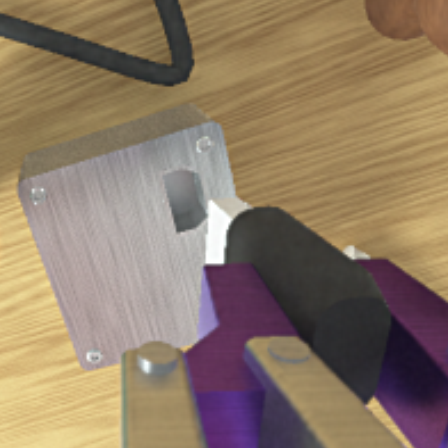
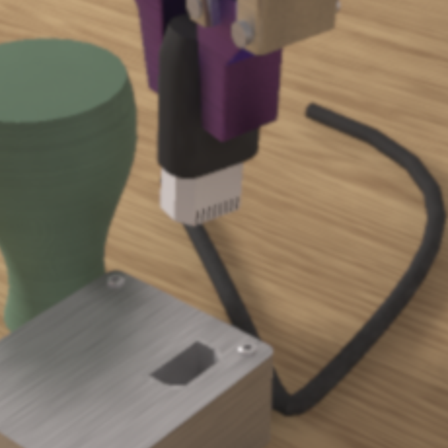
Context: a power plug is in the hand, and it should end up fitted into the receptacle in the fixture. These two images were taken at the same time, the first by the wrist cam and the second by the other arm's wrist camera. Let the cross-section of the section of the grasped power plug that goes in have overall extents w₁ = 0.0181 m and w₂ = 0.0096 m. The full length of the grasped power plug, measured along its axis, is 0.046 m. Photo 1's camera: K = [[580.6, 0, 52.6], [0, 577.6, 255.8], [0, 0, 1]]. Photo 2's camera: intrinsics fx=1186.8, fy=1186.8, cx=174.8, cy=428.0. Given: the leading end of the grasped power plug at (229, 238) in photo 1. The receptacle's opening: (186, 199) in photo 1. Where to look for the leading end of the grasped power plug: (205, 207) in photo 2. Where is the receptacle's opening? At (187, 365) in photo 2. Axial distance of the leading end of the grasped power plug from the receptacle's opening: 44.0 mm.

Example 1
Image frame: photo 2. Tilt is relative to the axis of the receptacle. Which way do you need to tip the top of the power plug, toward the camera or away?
away

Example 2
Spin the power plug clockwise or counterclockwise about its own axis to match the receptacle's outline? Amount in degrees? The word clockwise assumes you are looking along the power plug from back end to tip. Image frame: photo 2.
16° counterclockwise

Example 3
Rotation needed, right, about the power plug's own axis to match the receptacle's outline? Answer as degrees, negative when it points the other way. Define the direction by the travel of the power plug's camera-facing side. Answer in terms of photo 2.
16

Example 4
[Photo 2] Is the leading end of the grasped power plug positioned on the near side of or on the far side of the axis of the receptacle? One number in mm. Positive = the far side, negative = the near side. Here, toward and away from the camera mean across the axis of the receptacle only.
3.3

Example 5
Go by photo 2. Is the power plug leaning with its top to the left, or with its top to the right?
Top to the right
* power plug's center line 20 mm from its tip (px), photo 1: (269, 279)
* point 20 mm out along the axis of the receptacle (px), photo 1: (202, 225)
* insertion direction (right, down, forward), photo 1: [0.01, -0.41, 0.91]
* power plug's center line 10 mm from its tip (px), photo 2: (207, 170)
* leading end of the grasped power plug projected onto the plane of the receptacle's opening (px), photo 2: (207, 357)
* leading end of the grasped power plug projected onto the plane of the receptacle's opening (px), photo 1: (187, 179)

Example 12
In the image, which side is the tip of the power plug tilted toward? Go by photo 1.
Left

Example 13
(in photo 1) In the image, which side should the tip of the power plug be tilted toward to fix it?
Right
